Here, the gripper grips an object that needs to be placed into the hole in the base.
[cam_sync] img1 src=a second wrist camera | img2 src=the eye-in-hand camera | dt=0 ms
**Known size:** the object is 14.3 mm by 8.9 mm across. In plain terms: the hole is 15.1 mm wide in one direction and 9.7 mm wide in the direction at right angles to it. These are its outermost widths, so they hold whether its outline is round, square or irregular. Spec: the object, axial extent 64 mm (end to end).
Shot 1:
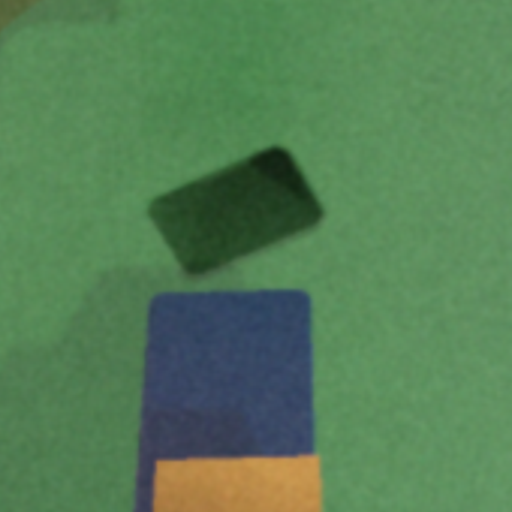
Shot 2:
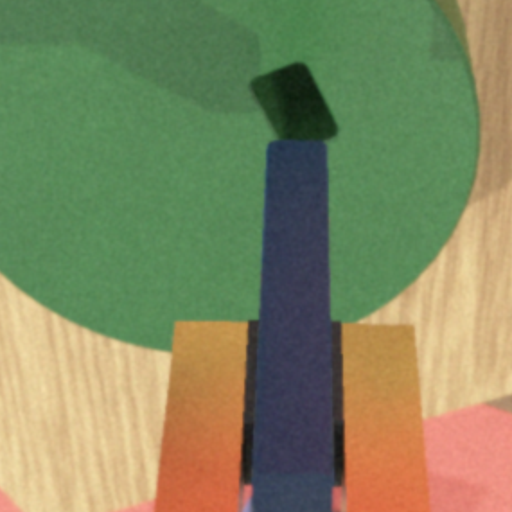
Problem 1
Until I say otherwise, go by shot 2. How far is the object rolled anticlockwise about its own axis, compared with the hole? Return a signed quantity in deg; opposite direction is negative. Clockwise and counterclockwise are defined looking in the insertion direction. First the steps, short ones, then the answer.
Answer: Across its tip, its midline runs from (266, 181) to (326, 181)
Matched to the hole, that would run from (269, 191) to (324, 171)
So it's rolled about 25° clockwise
Answer: -25

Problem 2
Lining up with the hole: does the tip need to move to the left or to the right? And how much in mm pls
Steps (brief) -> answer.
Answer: Tip at (296, 181), hole at (295, 109)
Gap along the axis ≈ 19.5 mm
Pushed straight in, it lands at (297, 109)
Its miss has a component of 2.2 px to the right
Scale that way ≈ 6.29 px/mm
Offset = 2.2 / 6.29 = 0.3 mm
Answer: 0.3 mm left

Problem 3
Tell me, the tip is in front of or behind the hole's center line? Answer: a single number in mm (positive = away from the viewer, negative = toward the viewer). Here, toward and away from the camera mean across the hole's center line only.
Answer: 0.0

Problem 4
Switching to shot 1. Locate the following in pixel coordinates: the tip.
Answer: (231, 332)

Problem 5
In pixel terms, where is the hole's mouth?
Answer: (234, 214)

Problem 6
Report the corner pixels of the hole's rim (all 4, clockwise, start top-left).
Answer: (140, 206), (282, 143), (327, 222), (189, 282)

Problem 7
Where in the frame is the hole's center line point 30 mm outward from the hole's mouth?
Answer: (229, 408)

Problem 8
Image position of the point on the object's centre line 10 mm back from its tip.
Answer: (229, 401)

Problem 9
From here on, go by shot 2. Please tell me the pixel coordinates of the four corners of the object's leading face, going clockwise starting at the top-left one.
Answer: (266, 140), (328, 140), (325, 220), (266, 220)

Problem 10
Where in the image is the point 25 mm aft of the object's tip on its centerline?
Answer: (295, 291)

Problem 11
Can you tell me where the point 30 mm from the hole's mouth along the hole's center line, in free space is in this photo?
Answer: (293, 224)

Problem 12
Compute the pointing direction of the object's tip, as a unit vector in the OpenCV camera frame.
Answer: [0.02, -0.69, 0.73]

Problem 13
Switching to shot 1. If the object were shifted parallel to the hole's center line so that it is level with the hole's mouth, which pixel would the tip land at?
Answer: (234, 211)
